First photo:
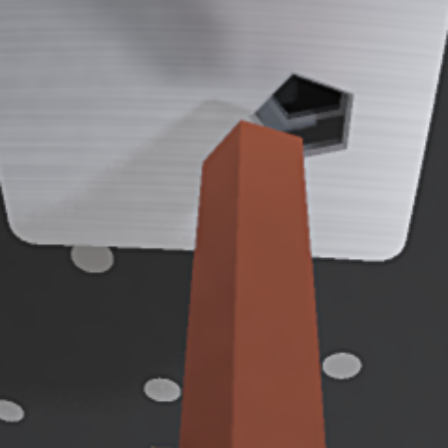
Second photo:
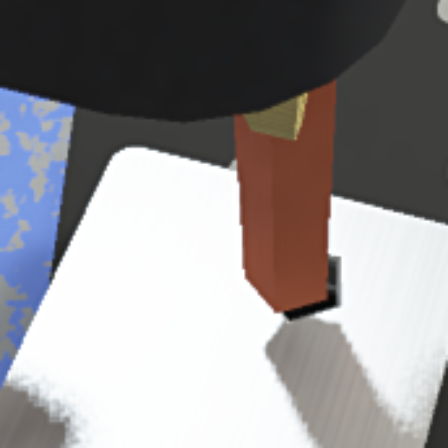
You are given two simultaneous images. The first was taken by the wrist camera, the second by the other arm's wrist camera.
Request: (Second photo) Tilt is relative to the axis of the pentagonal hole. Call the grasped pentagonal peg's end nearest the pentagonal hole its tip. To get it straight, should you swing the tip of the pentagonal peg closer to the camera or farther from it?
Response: farther
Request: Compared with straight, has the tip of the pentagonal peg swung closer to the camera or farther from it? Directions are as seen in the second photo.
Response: closer
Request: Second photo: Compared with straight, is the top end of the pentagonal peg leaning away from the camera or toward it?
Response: Away
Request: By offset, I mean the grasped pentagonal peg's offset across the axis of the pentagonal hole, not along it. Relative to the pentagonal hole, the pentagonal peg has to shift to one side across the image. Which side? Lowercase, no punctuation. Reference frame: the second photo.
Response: right
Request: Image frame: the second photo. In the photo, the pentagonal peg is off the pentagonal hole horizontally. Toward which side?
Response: The left side
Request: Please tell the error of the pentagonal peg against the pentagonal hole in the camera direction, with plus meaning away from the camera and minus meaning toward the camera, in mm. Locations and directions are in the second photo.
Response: -8.4 mm
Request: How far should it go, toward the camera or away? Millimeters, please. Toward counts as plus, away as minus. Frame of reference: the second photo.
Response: -8.4 mm
